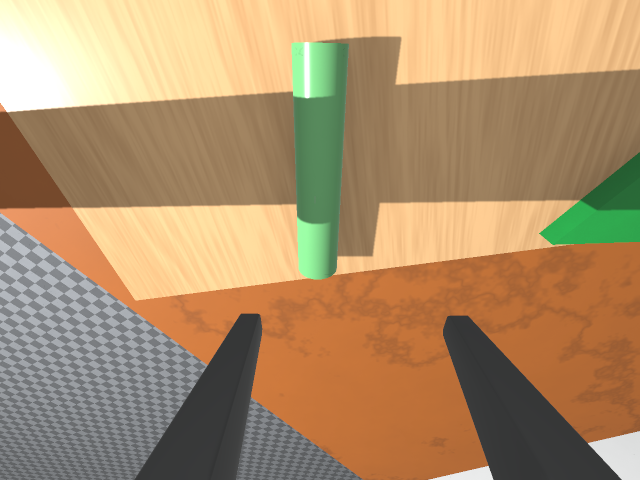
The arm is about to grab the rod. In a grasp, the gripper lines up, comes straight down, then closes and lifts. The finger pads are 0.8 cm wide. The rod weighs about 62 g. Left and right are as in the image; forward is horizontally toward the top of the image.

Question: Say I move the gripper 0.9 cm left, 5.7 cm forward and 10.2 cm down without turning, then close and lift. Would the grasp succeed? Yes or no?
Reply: Yes

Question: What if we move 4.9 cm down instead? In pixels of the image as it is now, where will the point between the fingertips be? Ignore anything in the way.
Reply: (343, 237)

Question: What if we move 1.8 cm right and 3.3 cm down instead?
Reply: (391, 259)

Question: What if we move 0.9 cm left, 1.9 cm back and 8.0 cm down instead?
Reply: (323, 237)

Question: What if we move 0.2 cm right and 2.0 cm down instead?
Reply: (354, 280)

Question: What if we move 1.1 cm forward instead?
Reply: (355, 295)

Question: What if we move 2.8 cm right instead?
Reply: (443, 323)

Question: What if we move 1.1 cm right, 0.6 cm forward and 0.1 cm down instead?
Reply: (392, 307)

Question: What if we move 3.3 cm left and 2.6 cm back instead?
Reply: (256, 374)
